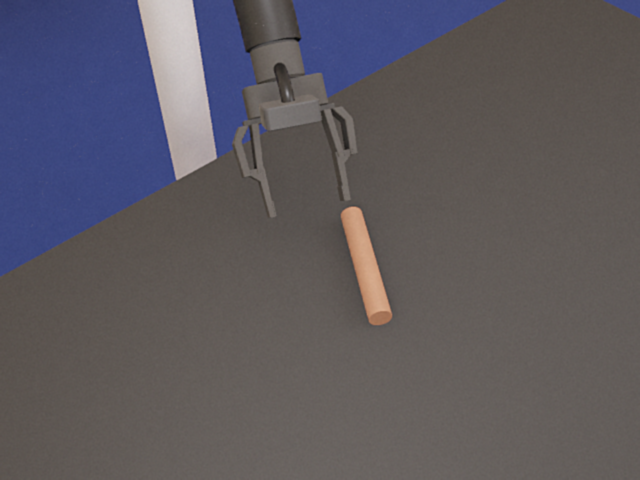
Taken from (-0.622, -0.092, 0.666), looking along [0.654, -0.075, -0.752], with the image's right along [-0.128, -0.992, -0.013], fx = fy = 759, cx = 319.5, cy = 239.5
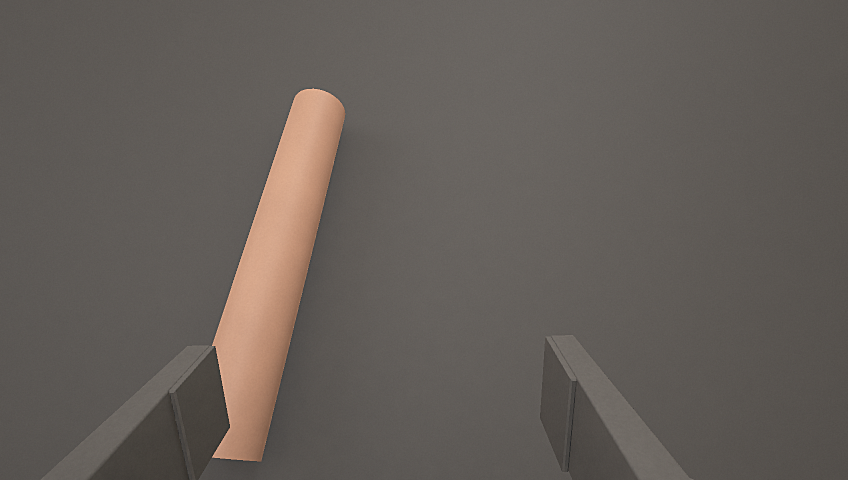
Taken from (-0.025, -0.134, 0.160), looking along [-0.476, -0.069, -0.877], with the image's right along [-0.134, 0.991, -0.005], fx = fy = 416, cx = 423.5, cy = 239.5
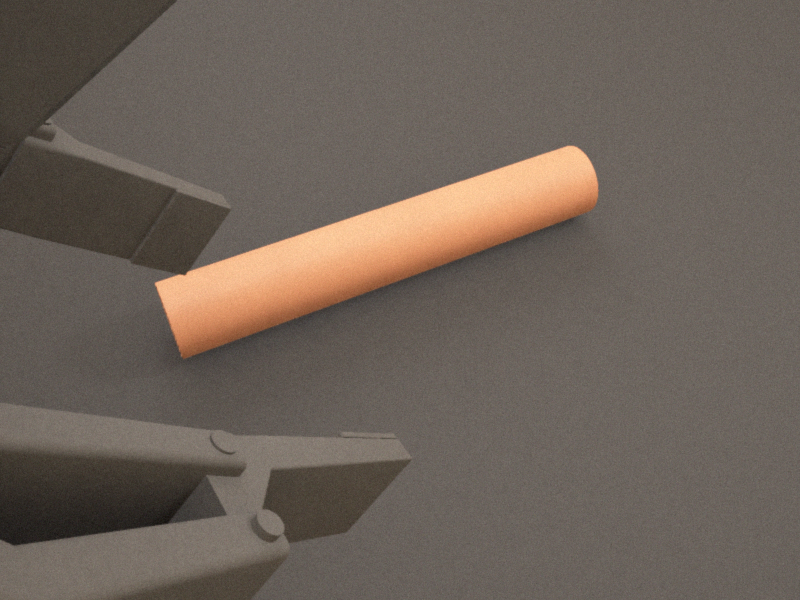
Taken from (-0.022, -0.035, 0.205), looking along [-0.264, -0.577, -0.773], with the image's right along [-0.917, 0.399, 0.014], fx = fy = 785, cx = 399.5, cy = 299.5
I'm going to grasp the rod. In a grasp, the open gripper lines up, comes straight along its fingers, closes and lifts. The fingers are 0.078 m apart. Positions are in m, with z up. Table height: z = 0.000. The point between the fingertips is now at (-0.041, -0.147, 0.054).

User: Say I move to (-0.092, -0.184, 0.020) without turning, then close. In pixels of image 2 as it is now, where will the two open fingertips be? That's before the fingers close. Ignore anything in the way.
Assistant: (217, 250) and (422, 244)

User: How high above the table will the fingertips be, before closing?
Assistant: 0.020 m

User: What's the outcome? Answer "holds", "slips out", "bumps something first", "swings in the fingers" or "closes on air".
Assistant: holds

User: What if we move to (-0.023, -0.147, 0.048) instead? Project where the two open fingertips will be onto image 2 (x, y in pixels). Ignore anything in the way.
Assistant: (204, 474) and (536, 464)

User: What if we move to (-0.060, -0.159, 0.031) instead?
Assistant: (239, 333) and (486, 327)
